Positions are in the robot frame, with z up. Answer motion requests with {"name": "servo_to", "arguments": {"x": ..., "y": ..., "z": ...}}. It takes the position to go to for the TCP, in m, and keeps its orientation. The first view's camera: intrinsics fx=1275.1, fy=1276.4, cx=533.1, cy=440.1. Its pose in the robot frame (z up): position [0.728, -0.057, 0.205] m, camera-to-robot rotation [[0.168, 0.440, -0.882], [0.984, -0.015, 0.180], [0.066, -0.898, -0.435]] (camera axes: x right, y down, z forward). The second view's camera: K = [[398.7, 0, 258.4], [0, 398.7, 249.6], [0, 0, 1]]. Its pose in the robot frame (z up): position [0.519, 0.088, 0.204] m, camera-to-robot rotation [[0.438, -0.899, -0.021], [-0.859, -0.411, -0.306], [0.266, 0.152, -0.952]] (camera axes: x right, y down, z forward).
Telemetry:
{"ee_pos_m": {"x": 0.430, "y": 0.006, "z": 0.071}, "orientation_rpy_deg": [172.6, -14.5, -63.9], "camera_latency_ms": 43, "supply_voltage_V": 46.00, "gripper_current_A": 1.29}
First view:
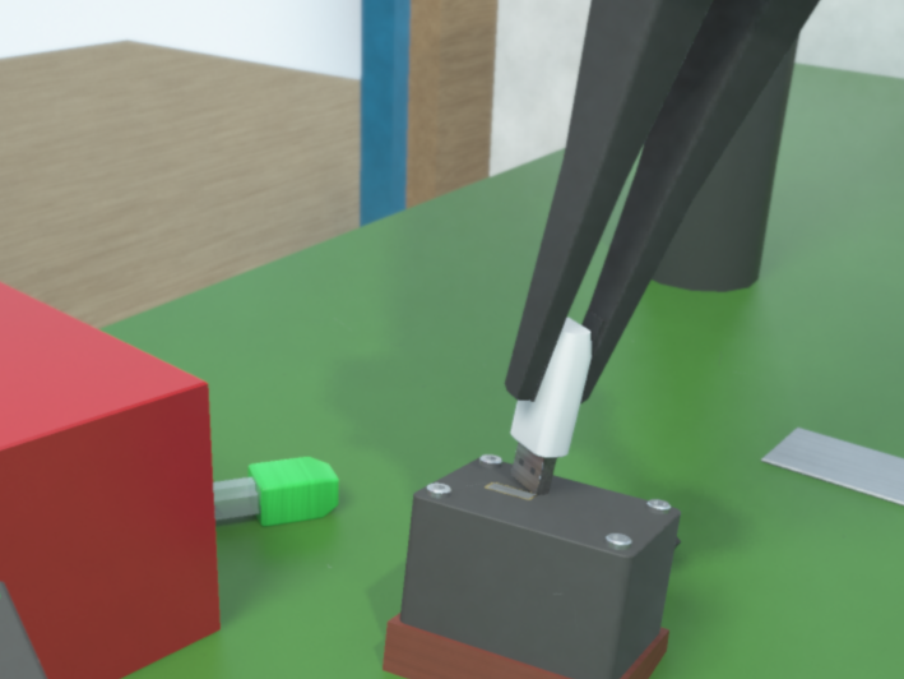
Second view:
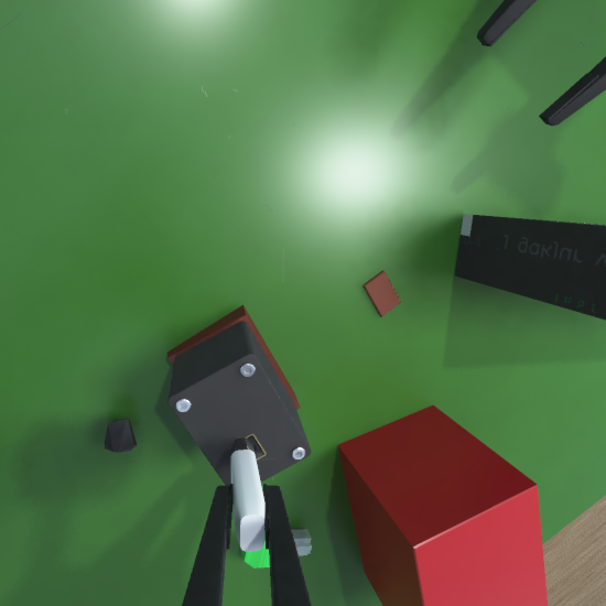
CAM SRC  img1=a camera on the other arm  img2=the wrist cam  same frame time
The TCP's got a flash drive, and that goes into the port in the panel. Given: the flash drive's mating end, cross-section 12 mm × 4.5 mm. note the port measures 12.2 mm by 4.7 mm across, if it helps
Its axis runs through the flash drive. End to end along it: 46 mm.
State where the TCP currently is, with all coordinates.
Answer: {"x": 0.430, "y": 0.006, "z": 0.071}
